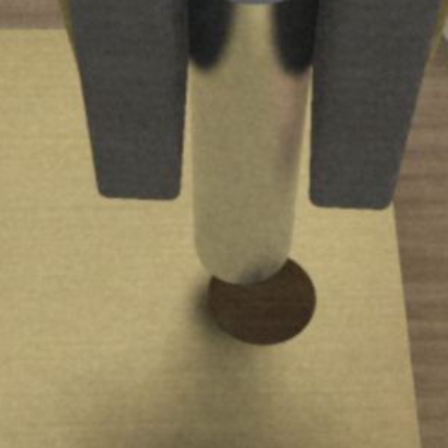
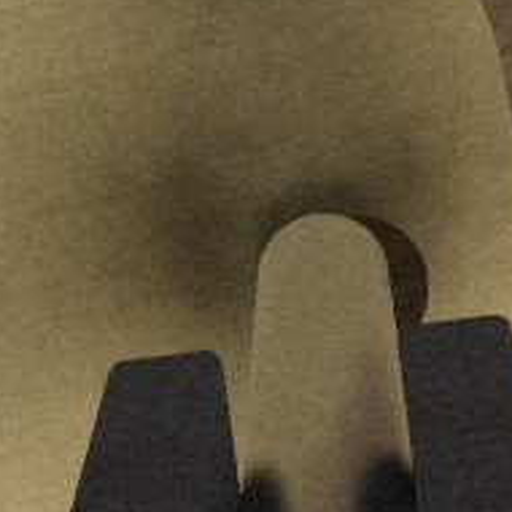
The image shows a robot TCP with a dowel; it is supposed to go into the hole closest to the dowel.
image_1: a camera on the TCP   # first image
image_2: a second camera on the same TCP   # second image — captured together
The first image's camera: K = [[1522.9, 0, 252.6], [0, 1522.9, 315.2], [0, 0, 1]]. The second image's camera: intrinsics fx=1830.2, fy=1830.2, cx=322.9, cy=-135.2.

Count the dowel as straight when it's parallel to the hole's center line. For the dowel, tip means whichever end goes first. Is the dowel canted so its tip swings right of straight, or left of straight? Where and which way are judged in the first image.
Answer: Right
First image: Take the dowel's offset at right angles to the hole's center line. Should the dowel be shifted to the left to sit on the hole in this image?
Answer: No
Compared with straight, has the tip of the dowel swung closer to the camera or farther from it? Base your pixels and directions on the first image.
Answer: farther
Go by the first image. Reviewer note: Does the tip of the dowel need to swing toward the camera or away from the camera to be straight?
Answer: The tip needs to swing 7.2° toward the camera.
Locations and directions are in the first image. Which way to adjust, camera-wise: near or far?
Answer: Near.
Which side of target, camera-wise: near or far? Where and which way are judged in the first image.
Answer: Far.
